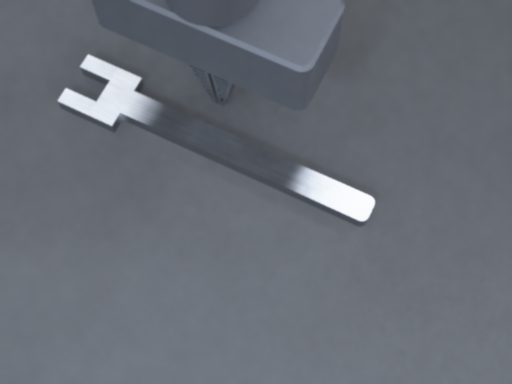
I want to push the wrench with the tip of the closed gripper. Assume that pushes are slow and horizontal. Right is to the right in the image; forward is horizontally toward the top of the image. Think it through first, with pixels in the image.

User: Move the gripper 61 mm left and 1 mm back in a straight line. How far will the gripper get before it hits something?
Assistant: Path of the gripper's tip: (222, 97) to (144, 98)
Height above the table: 6 mm to 6 mm
After 46 mm, a finger hits the wrench at (155, 100).
Answer: About 46 mm
